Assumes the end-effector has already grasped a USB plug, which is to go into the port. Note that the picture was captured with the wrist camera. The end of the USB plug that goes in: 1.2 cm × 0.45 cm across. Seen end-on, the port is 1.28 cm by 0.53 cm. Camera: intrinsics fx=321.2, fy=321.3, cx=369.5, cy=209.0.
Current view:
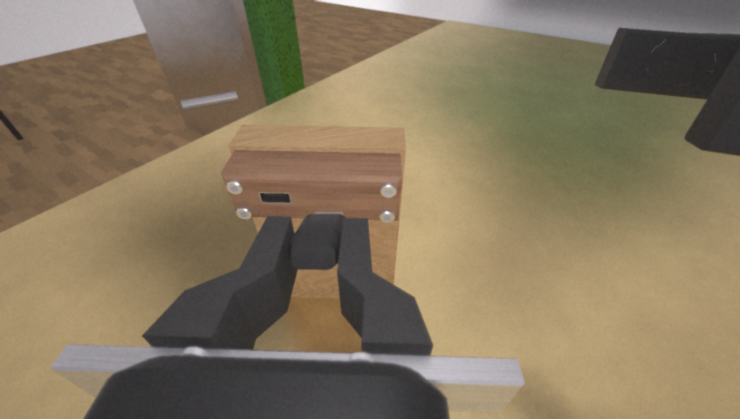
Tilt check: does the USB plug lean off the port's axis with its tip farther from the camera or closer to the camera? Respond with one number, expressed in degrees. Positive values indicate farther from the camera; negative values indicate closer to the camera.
26
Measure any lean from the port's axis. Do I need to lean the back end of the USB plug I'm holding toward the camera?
No.
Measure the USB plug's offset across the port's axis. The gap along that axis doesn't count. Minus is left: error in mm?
24.3 mm
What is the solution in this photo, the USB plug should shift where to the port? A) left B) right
A
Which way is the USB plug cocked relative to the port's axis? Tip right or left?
right
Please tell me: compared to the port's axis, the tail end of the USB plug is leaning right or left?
left
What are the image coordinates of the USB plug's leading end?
(329, 216)
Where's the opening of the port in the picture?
(275, 197)
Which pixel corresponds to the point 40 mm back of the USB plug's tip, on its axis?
(314, 254)
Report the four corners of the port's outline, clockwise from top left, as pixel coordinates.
(259, 192), (288, 193), (290, 202), (262, 202)
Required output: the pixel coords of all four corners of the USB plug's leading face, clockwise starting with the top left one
(315, 211), (343, 211), (343, 221), (315, 221)
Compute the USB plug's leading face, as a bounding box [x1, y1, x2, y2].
[315, 211, 343, 221]
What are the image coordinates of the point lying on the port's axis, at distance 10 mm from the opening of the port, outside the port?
(269, 213)
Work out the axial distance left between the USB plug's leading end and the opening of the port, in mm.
5.2 mm
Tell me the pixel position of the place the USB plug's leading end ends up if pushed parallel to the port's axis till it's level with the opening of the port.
(330, 208)
